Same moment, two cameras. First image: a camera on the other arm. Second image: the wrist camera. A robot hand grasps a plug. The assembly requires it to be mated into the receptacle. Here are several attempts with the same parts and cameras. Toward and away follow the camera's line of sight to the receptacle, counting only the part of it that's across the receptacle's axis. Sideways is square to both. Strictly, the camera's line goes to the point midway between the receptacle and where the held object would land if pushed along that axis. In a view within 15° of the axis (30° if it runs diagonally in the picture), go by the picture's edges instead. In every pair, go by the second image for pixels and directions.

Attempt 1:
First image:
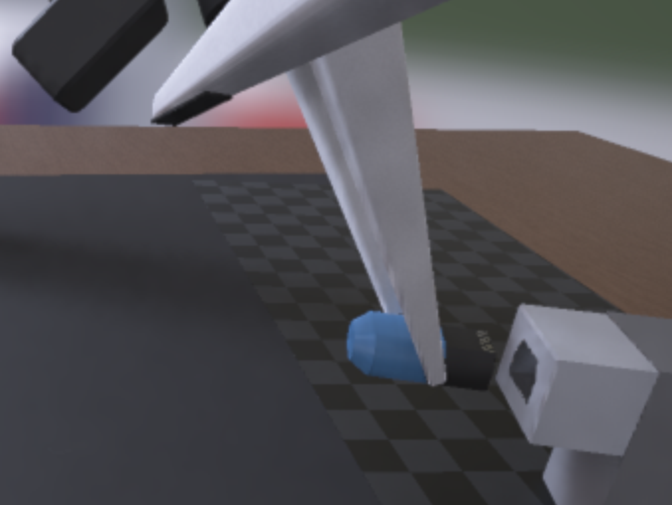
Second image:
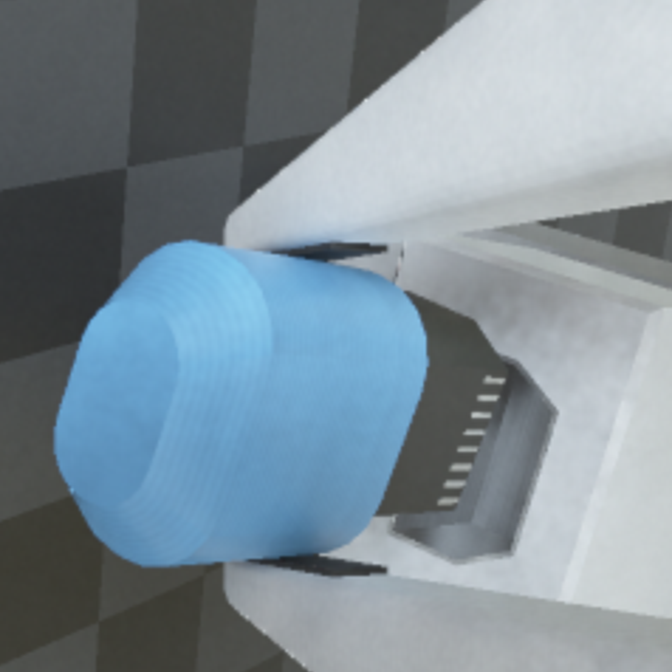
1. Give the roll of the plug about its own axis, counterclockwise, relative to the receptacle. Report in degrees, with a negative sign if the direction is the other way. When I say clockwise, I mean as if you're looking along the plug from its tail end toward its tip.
-4.2
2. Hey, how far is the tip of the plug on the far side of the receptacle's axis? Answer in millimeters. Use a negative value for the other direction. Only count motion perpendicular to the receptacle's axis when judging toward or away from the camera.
-1.3
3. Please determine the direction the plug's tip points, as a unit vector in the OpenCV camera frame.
[0.64, 0.02, 0.77]

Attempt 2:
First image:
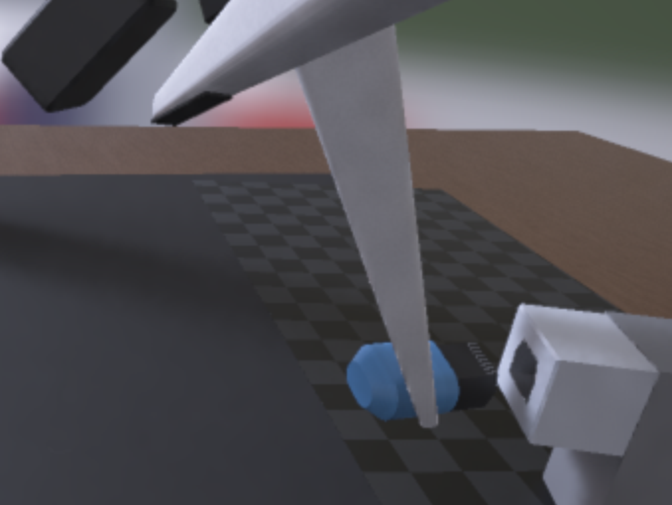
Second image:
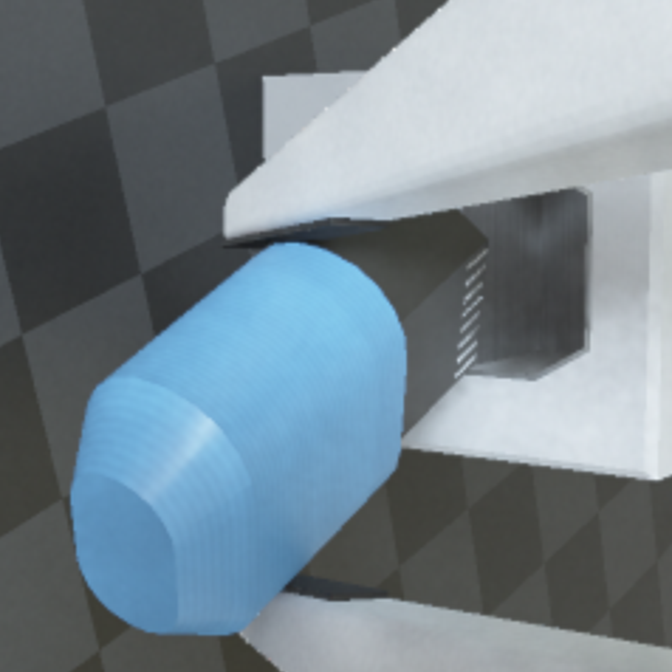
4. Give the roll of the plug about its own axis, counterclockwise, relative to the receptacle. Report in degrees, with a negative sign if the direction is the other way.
-19.5
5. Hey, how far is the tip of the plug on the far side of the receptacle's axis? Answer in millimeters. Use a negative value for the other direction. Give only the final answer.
2.9
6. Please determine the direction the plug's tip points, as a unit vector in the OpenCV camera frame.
[0.60, -0.53, 0.59]

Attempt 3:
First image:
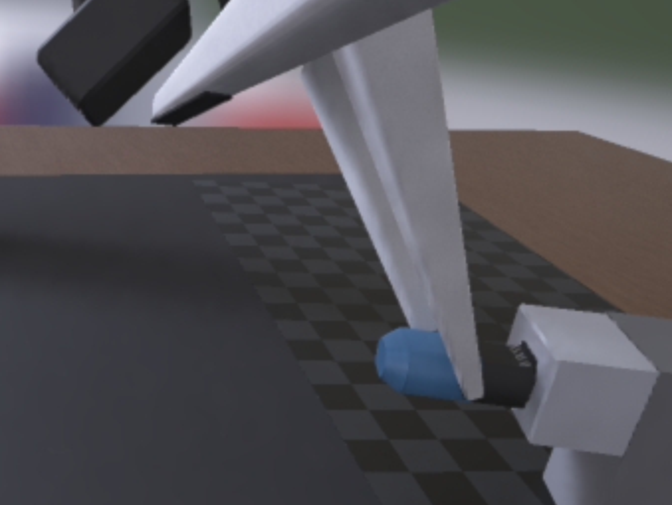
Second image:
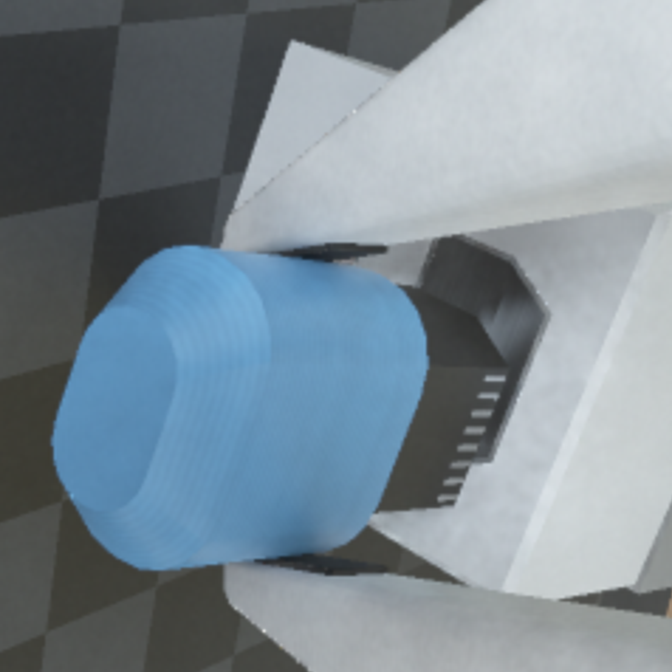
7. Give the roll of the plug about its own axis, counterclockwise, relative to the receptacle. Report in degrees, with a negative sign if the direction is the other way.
-0.3
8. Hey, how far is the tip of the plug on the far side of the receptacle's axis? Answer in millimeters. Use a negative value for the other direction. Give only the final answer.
1.8
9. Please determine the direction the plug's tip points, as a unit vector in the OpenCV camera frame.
[0.65, 0.00, 0.76]

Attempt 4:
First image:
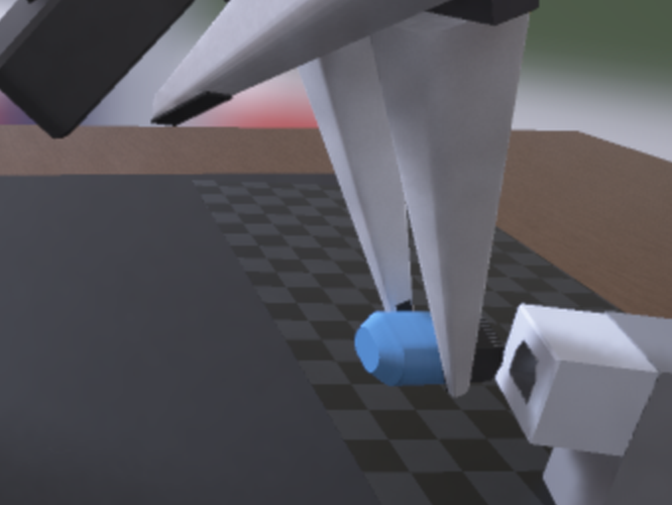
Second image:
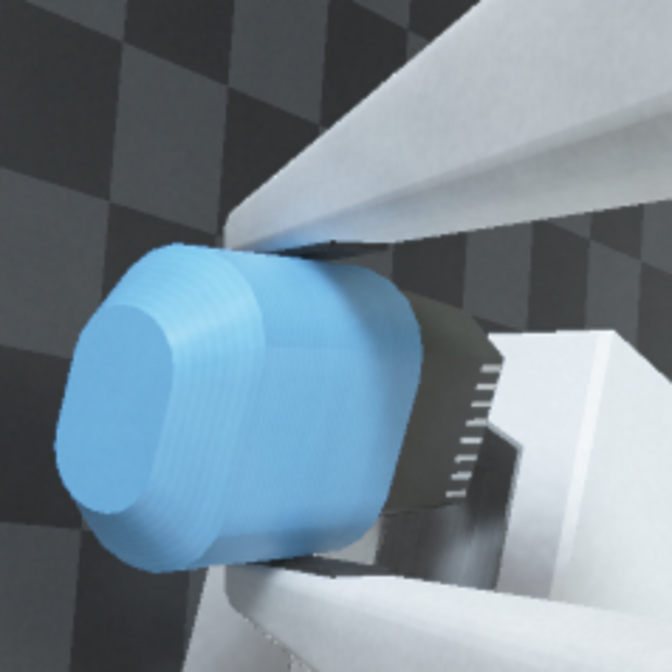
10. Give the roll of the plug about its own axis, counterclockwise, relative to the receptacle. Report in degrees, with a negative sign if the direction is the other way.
-18.0
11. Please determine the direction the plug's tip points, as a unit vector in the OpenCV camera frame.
[0.65, 0.00, 0.76]

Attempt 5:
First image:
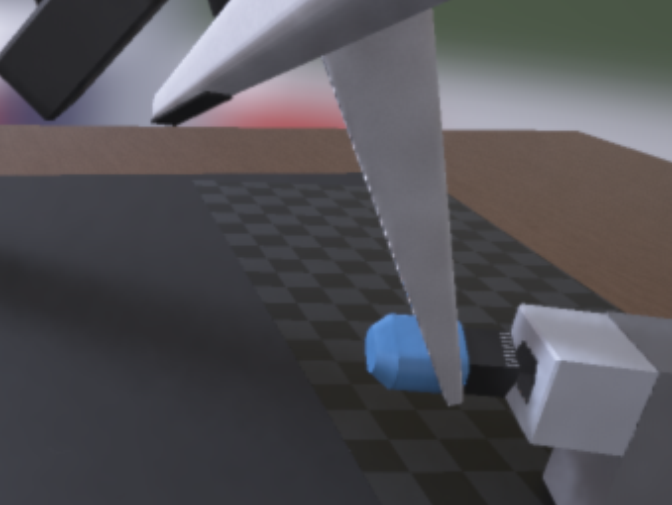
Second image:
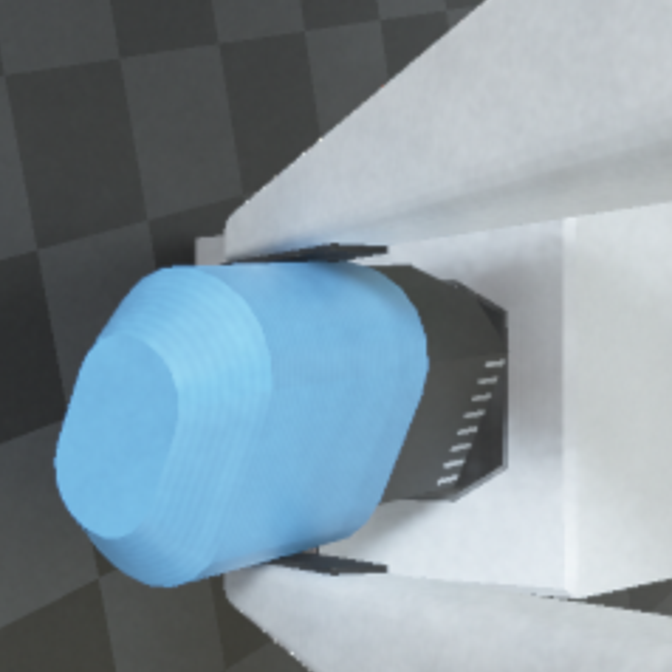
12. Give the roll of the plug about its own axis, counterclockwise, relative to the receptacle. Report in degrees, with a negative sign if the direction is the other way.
-27.3
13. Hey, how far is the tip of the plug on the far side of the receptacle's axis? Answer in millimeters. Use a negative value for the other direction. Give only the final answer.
-2.0
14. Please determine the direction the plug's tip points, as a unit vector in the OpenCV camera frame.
[0.64, -0.09, 0.76]
